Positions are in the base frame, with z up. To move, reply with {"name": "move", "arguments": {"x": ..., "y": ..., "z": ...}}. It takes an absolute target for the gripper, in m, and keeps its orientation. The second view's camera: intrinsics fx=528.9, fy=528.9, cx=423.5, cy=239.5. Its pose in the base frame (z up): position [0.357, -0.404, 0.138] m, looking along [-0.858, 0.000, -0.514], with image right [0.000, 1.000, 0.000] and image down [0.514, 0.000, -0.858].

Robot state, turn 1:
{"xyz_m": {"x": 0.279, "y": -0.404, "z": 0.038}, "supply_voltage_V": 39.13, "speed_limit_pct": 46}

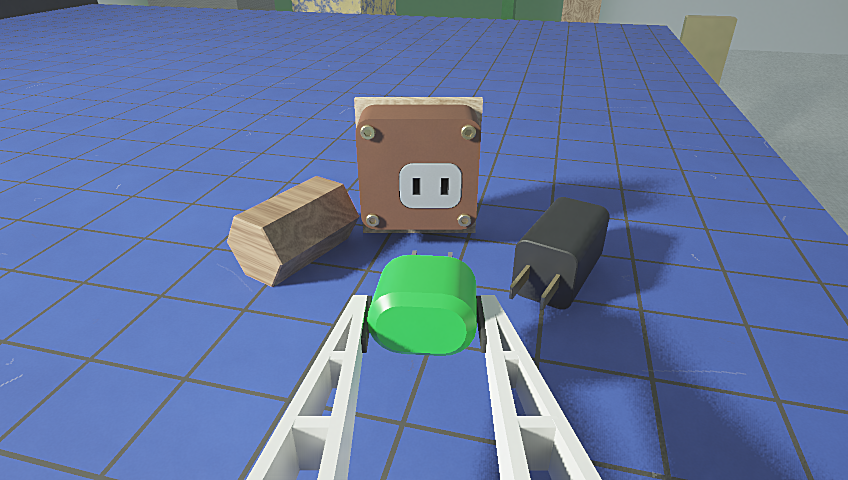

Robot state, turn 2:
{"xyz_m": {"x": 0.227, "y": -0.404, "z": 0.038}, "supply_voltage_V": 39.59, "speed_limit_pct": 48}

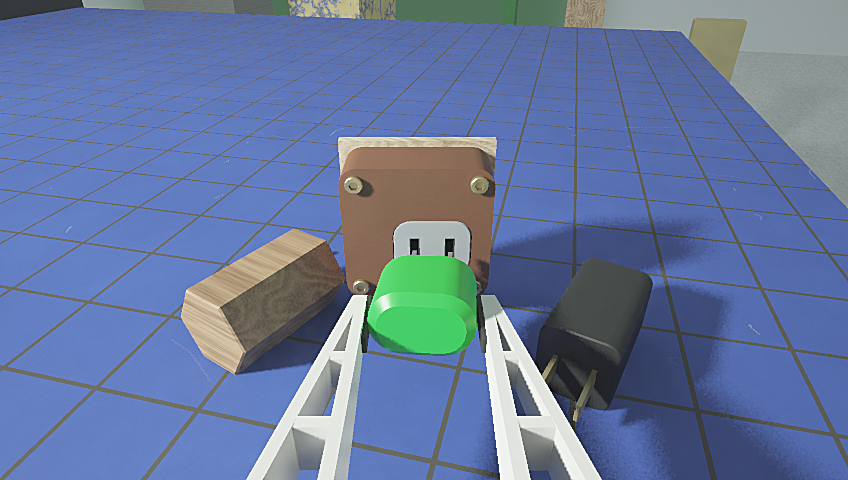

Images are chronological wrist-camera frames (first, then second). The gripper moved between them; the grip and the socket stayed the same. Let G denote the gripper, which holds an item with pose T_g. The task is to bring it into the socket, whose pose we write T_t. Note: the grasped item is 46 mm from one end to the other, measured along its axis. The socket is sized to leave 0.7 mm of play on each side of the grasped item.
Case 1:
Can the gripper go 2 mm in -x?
{"name": "move", "arguments": {"x": 0.225, "y": -0.404, "z": 0.038}}
